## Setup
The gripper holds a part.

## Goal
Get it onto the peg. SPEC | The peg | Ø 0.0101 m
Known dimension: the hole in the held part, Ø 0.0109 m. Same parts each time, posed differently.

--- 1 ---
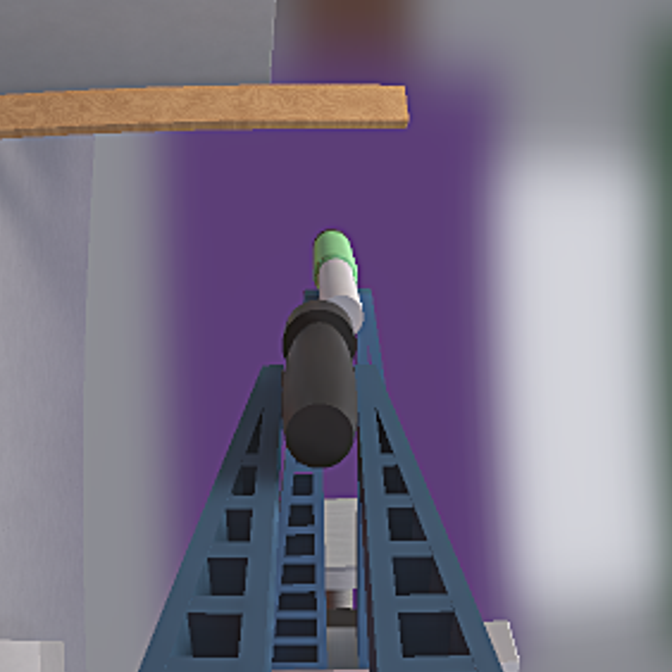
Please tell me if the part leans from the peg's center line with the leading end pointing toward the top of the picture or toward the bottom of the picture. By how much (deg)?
0 deg
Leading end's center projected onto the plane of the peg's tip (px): [318, 322]

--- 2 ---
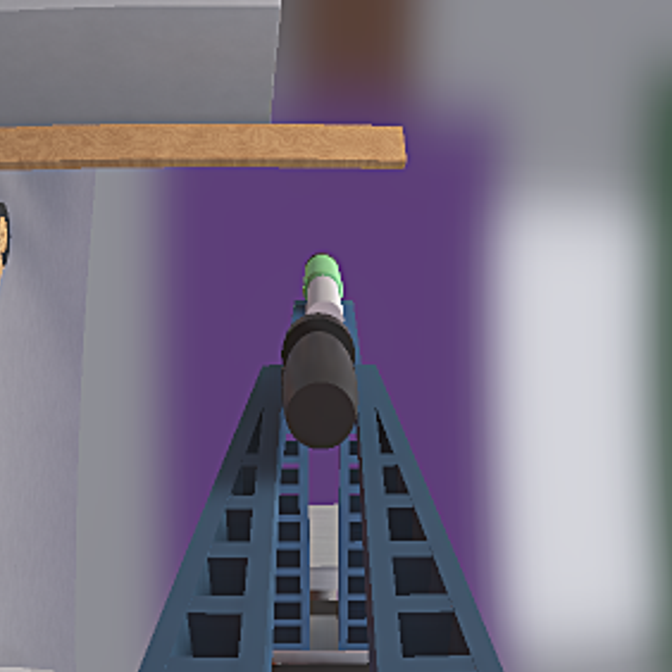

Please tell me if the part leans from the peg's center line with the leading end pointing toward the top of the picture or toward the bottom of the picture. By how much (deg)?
Down, 3 deg
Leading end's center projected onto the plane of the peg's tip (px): [317, 316]
